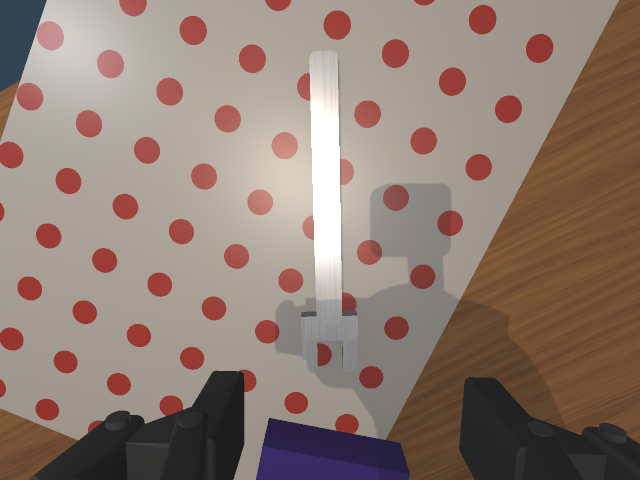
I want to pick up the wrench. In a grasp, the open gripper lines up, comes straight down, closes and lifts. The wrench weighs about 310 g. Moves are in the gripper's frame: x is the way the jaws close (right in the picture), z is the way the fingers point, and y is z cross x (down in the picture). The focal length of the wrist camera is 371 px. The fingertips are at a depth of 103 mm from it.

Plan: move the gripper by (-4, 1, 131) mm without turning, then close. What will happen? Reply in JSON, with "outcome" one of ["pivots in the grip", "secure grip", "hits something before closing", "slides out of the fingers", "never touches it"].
{"outcome": "never touches it"}

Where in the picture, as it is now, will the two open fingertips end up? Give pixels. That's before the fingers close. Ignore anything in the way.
(281, 286) and (377, 288)

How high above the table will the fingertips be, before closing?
20 mm
